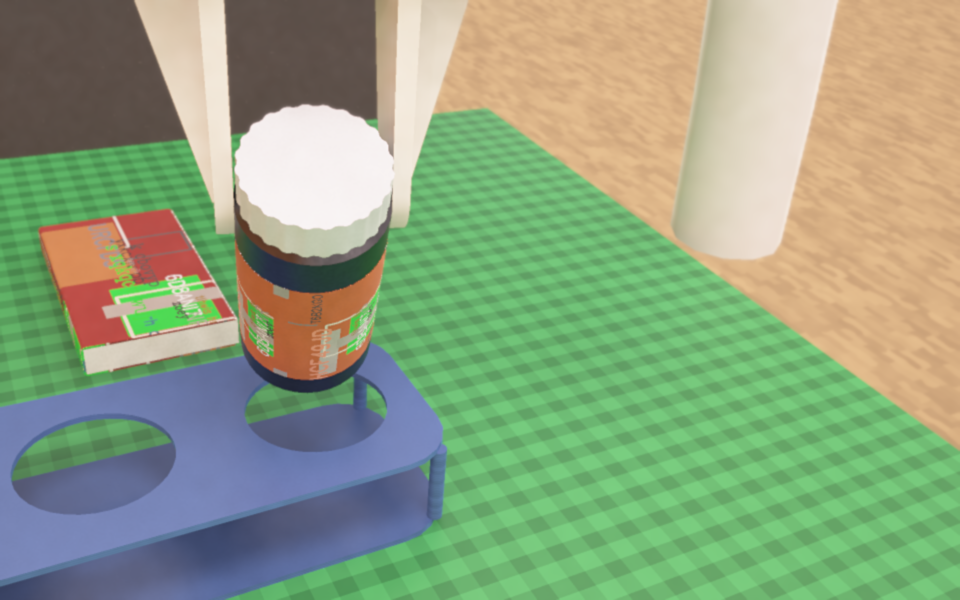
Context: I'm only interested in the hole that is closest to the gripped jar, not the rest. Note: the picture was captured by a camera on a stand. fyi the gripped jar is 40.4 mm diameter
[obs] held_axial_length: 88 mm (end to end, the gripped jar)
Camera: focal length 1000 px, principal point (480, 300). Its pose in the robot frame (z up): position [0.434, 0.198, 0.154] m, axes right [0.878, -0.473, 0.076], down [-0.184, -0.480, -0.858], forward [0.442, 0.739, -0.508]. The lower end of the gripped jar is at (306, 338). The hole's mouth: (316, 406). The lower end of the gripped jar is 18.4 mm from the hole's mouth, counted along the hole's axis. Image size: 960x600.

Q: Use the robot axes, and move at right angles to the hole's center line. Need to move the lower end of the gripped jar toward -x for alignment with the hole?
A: yes
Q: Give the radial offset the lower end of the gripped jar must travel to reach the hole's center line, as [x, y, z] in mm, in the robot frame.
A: [-1.1, -12.0, 0.0]
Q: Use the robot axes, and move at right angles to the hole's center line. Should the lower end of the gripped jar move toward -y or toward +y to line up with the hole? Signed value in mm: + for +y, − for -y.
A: -12.0
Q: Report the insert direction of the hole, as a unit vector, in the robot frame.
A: [0.00, 0.00, -1.00]
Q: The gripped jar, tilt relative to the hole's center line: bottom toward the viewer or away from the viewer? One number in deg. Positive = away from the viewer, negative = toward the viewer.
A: 28
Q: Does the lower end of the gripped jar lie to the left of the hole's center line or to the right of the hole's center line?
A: left
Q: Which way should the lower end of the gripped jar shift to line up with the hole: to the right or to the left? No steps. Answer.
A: right
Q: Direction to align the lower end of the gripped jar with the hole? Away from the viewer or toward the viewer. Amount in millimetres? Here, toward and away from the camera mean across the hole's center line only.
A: toward, 11.7 mm
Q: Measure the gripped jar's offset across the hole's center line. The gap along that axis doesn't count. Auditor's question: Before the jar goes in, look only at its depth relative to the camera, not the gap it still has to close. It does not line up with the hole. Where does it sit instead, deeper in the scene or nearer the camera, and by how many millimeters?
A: Deeper in the scene, 11.7 mm
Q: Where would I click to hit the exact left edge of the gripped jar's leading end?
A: (247, 338)
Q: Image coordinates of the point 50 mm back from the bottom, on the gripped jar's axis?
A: (310, 251)
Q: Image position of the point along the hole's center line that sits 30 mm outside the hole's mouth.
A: (315, 327)
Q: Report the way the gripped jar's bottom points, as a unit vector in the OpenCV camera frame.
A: [-0.17, 0.51, 0.84]
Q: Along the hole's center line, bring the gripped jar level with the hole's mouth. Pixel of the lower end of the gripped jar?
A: (306, 385)
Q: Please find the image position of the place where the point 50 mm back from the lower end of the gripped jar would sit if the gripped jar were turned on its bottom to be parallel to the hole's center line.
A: (304, 194)
